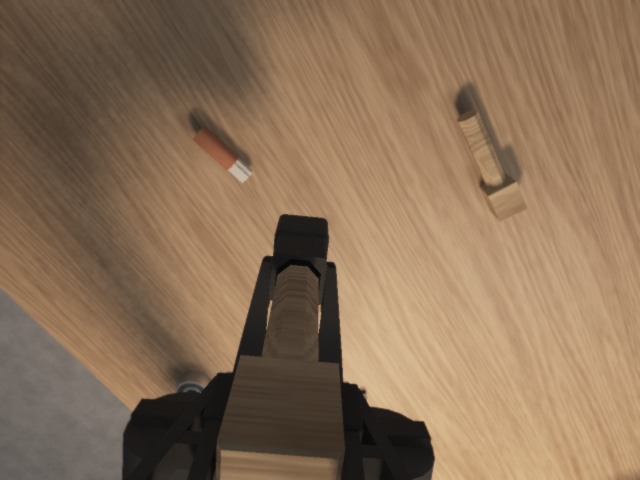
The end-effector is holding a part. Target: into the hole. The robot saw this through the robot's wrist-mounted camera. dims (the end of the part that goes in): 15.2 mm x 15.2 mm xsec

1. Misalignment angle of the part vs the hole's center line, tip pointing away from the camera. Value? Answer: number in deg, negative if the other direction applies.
0
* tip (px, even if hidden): [297, 283]
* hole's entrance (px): [297, 280]
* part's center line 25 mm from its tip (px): [293, 317]
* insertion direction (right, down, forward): [0.00, -0.35, 0.94]
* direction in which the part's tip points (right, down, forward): [0.00, -0.35, 0.94]
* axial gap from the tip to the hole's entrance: 2.7 mm
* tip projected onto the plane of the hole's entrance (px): [297, 280]
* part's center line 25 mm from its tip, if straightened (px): [293, 317]
